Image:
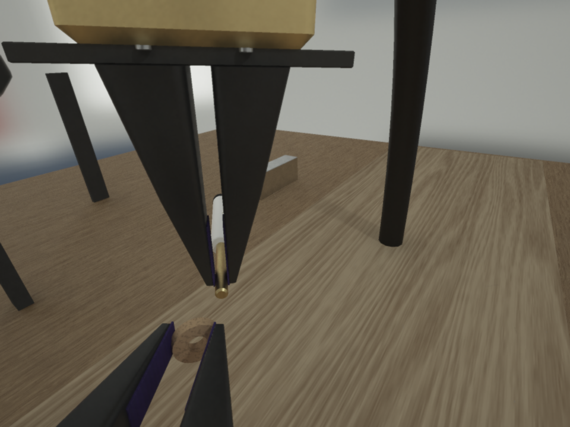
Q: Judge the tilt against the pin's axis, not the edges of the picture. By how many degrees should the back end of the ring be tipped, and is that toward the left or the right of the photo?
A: 16°, toward the left.
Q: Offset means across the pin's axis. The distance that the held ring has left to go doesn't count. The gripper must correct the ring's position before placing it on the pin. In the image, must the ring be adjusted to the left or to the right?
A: To the right
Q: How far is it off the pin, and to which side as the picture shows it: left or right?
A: 11 mm to the left
